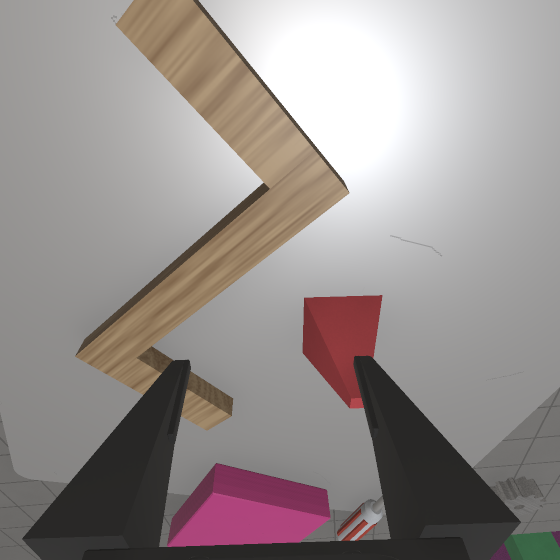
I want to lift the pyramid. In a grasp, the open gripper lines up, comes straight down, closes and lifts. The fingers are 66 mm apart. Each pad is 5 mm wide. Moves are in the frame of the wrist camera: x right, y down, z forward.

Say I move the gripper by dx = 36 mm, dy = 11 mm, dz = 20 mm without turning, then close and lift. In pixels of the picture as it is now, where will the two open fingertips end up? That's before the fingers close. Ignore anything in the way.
(279, 377) and (422, 374)

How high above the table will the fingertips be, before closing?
26 mm

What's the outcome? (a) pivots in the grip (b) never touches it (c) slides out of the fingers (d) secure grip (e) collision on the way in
d
